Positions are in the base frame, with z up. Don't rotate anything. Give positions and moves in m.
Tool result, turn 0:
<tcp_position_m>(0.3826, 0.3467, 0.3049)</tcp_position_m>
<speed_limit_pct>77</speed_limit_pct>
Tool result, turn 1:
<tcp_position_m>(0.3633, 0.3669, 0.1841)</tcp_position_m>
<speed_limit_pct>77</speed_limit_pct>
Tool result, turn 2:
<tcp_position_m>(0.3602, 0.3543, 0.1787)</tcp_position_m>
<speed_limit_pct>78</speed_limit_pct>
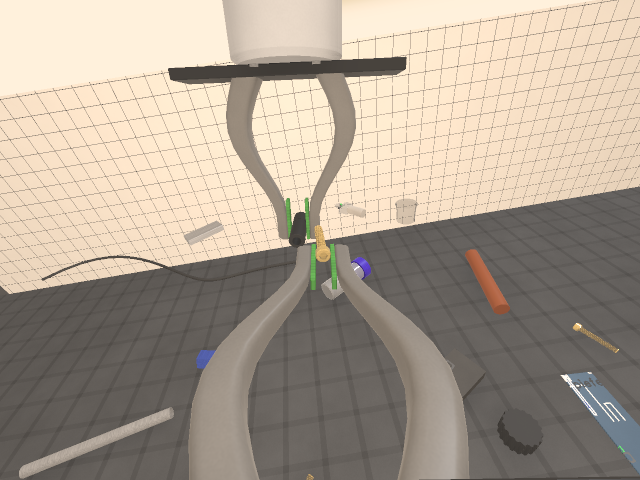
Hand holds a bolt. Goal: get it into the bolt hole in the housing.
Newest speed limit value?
78%
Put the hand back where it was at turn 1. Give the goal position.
(0.3633, 0.3669, 0.1841)
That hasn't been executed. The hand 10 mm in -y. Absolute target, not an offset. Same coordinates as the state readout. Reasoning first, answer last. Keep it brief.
Now at (0.3602, 0.3543, 0.1787)
Move by (0.0000, -0.0100, 0.0000)
x: 0.3602 + 0.0000 = 0.3602
y: 0.3543 - 0.0100 = 0.3443
z: 0.1787 + 0.0000 = 0.1787
Answer: (0.3602, 0.3443, 0.1787)
